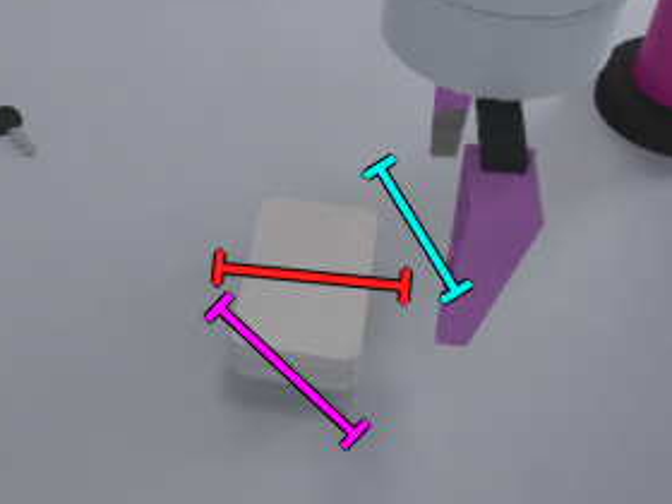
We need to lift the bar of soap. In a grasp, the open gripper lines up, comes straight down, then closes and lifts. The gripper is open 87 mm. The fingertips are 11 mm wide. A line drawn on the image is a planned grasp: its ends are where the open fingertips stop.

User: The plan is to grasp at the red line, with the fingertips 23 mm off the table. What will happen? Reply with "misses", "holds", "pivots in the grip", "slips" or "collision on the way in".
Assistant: holds
